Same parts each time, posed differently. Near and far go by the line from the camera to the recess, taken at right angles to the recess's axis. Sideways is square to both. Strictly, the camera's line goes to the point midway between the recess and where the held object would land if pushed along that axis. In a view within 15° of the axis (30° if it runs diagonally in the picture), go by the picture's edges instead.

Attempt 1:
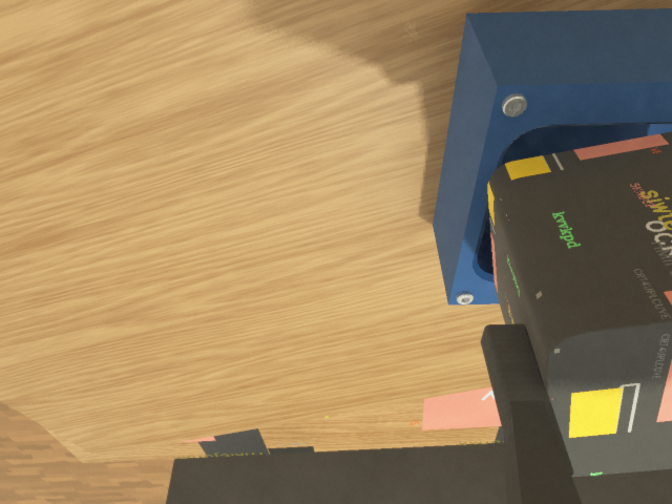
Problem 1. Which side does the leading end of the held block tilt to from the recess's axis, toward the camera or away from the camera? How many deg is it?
Away, 7°
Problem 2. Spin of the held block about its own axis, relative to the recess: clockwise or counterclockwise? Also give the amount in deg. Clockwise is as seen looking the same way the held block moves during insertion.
Counterclockwise, 13°
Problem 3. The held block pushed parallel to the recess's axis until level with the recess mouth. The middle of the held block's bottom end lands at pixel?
[579, 216]

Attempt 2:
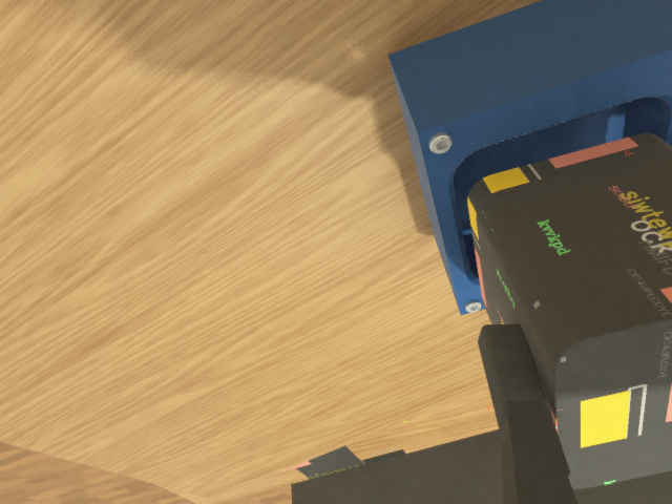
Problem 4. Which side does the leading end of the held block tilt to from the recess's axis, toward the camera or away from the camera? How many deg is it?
Away, 10°
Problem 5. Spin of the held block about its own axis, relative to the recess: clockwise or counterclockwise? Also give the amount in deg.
Clockwise, 3°
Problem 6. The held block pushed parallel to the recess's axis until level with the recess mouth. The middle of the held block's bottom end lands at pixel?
[555, 216]

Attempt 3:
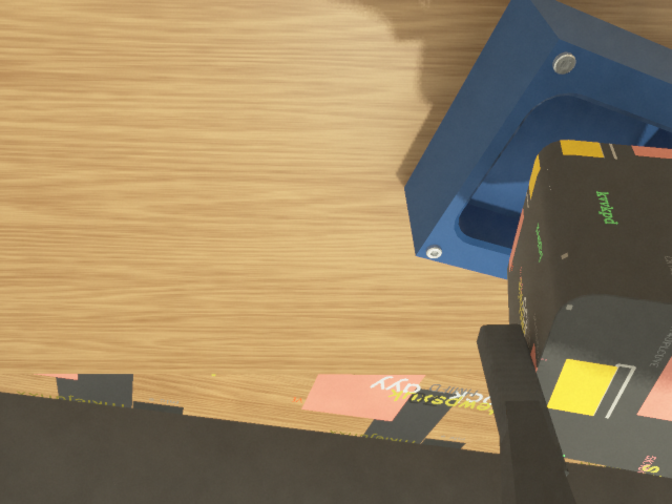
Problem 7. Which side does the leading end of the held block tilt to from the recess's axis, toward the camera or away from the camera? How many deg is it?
Away, 12°
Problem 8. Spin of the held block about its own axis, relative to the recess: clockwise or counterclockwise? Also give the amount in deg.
Counterclockwise, 21°
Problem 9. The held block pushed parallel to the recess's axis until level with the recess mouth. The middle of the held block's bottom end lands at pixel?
[586, 179]

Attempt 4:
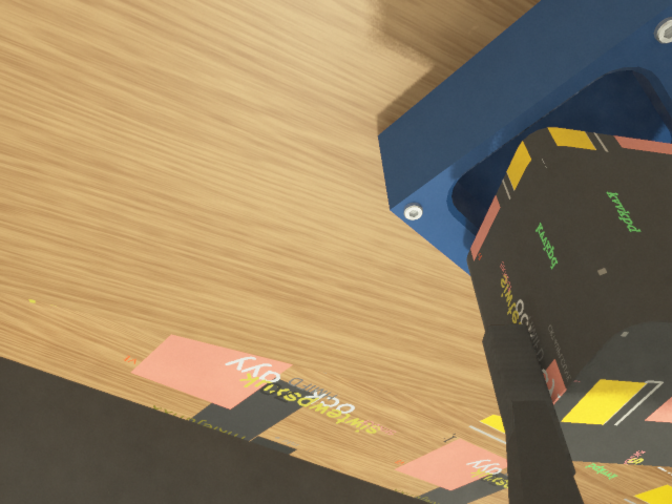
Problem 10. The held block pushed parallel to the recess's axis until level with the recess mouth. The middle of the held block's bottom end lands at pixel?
[569, 199]

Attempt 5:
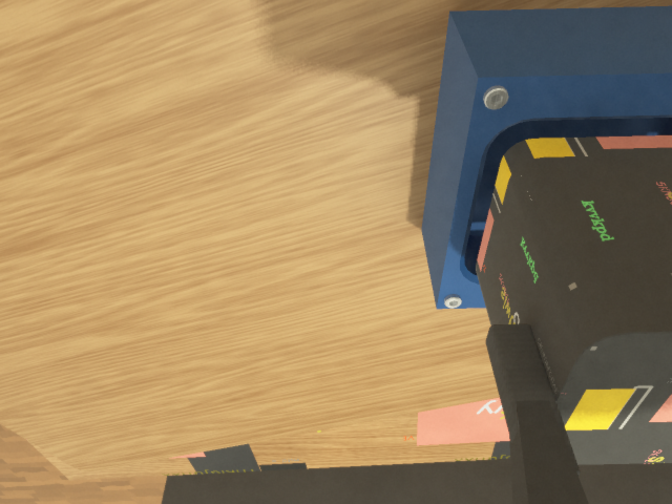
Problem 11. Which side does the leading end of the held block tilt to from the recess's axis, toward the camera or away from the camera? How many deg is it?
0°
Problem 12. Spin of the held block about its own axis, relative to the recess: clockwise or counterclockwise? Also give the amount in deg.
0°
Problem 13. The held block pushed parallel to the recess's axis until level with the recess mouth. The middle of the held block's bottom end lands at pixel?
[577, 212]

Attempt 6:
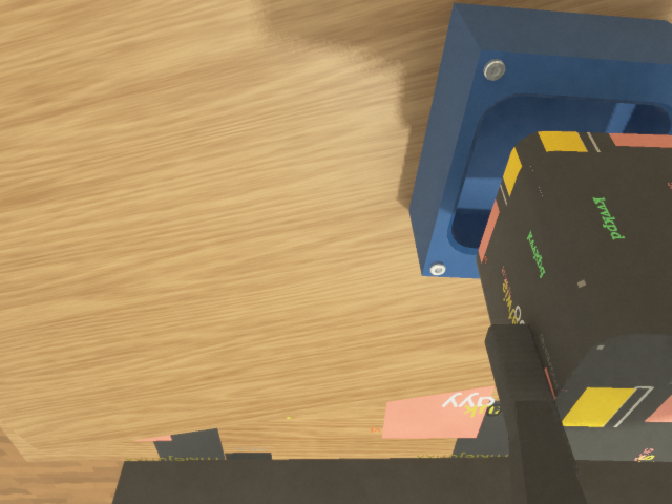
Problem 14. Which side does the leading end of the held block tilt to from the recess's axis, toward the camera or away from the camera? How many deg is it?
Toward, 3°
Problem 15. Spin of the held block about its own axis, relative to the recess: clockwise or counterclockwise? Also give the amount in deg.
Counterclockwise, 3°
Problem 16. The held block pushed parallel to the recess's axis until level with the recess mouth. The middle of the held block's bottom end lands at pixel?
[557, 167]
